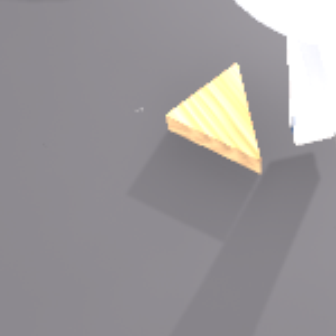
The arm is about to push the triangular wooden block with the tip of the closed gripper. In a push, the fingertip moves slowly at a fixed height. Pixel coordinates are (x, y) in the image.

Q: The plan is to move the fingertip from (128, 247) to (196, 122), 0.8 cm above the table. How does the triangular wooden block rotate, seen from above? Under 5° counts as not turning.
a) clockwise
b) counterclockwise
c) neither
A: a
